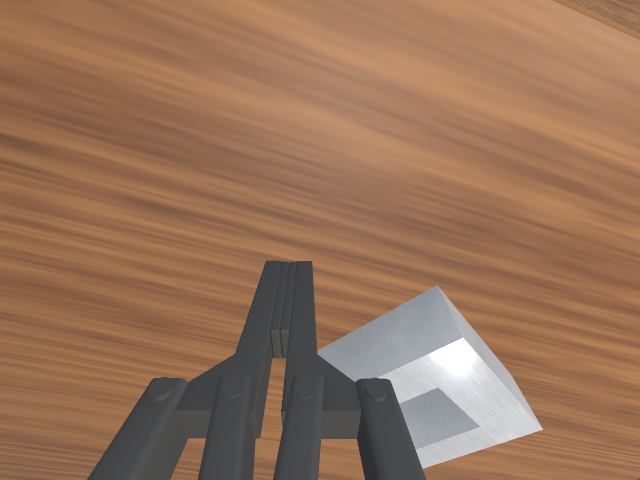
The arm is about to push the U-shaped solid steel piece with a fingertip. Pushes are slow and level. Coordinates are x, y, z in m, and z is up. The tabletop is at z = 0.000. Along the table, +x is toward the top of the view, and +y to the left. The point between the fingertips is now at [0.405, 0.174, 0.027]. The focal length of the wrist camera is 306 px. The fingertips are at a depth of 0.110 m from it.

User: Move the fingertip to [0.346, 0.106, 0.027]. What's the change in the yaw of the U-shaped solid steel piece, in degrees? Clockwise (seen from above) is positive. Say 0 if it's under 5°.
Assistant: 13

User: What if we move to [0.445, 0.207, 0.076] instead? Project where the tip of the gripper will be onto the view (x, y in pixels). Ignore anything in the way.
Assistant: [33, 272]

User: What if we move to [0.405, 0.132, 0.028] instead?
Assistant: [406, 275]

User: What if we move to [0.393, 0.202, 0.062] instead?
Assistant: [180, 385]
